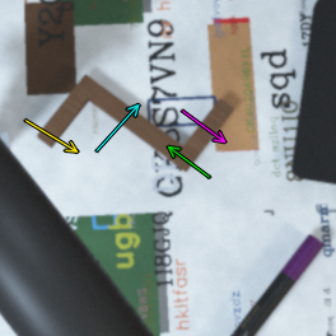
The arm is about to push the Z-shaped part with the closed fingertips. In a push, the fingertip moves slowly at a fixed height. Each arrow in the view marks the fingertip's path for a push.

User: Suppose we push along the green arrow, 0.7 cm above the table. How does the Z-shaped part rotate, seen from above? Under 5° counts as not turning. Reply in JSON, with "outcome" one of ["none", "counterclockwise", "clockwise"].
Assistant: {"outcome": "none"}

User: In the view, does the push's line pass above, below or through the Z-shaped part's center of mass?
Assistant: Through it

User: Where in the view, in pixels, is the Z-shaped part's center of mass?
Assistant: [135, 123]

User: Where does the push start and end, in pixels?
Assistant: From [209, 177] to [168, 147]
